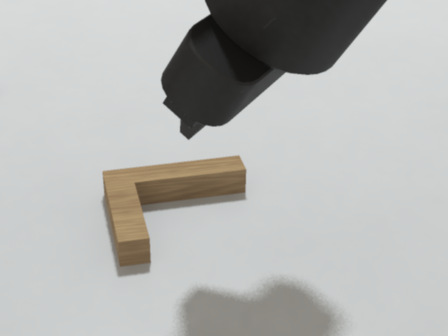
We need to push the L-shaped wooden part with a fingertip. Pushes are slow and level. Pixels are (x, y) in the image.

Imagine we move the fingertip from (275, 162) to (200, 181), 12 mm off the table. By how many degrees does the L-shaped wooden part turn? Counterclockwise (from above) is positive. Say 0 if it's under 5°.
0
